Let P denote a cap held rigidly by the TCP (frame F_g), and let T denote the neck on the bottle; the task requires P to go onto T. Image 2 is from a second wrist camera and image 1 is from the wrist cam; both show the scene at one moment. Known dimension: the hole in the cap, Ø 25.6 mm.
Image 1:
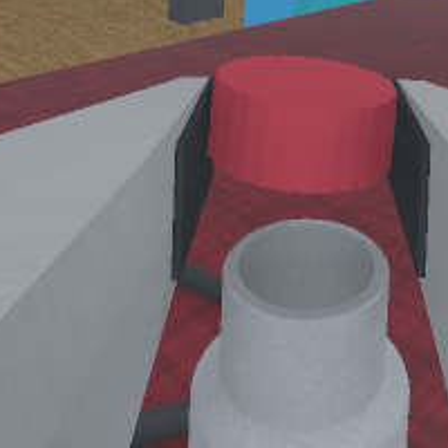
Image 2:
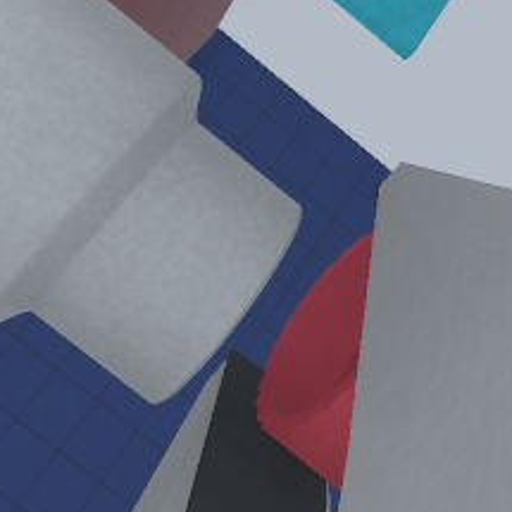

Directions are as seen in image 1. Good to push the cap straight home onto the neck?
Not yet. Tilt the cap's rear end 4° to the left and 4° nearer to the camera, pivoting on its leading end. Shift the cap 2 mm to the right and 9 mm nearer to the camera. Then slide it straight on.

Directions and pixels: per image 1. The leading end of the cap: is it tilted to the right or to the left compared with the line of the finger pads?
Left
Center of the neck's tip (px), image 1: (307, 263)
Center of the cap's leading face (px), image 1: (299, 152)
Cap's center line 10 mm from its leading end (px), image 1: (306, 91)
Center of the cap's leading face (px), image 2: (338, 316)
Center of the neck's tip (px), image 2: (231, 299)
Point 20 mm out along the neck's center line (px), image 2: (369, 408)
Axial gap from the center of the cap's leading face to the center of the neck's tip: 13 mm
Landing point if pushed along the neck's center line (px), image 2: (257, 250)
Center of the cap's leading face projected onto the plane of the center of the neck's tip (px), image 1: (295, 229)
